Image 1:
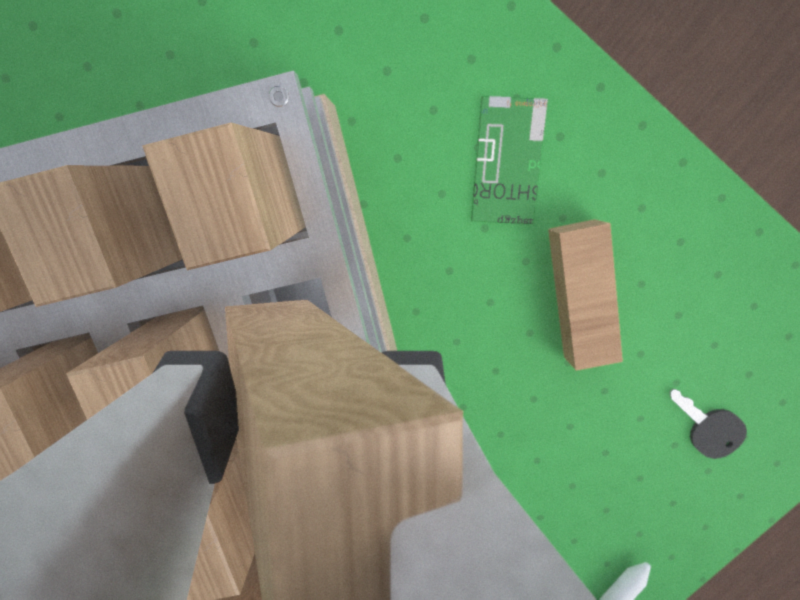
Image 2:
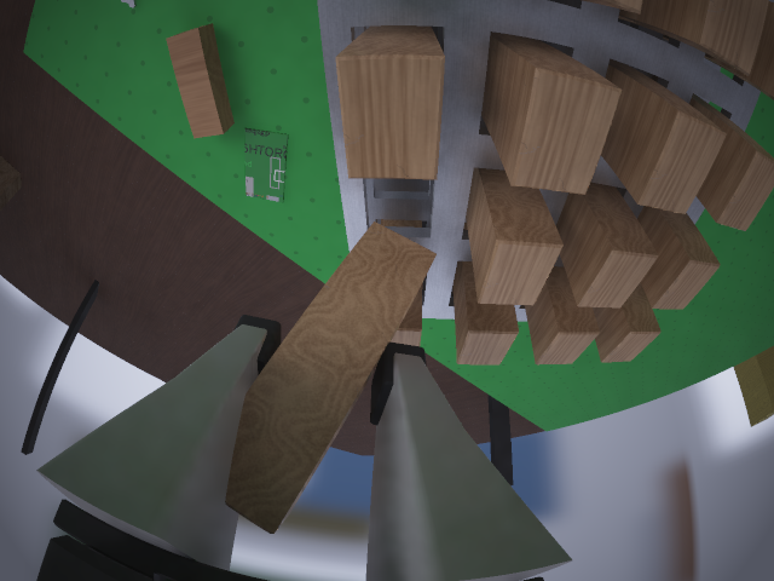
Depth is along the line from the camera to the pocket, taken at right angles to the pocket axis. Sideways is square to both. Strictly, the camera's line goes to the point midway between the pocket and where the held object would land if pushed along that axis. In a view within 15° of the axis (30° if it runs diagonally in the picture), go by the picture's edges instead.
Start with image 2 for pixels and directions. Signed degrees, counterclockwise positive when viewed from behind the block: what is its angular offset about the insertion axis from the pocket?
-14
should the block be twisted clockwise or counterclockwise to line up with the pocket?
counterclockwise
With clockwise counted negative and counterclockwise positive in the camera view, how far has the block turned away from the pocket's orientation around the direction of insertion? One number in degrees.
-14°
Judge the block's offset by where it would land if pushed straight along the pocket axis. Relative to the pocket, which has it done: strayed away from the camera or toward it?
away
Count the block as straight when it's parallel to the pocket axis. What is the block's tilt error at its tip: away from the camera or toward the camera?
The tip is off by 2° toward the camera.
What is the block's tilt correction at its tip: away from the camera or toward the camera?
The tip needs 2° away from the camera.
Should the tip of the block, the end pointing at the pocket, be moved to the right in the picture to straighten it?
No
